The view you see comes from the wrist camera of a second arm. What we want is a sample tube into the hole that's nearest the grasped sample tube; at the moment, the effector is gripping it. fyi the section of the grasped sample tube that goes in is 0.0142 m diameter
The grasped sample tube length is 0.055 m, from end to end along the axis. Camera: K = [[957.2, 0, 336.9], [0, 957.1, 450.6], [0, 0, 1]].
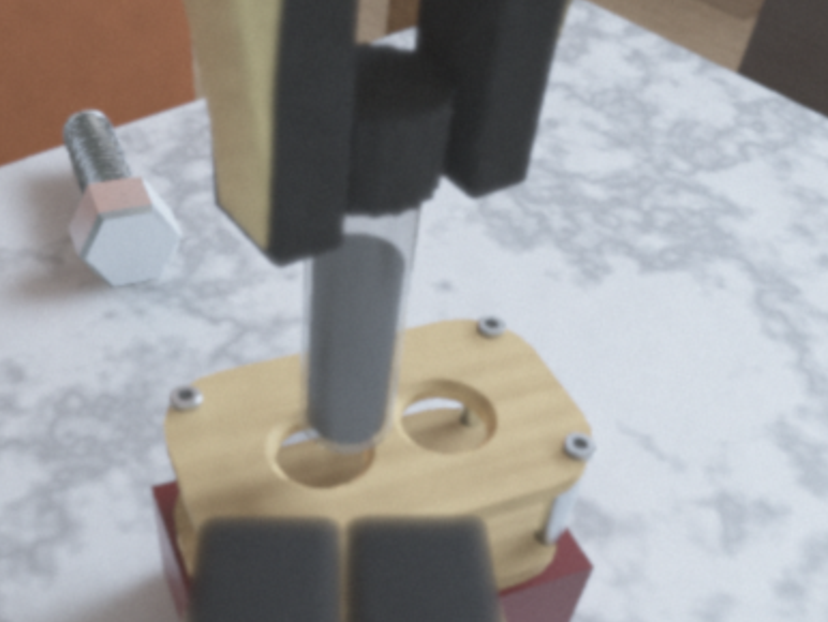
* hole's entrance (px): [320, 447]
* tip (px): [345, 421]
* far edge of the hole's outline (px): [323, 414]
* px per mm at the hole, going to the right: 6.1
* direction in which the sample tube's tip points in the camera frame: [-0.05, 0.66, 0.75]
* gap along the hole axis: 11.7 mm
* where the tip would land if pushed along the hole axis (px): [341, 471]
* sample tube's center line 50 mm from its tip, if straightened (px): [370, 119]
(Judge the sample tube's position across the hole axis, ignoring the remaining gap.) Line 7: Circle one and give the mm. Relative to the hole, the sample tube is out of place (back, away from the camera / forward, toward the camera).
Forward, toward the camera, 4.8 mm
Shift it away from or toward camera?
Away
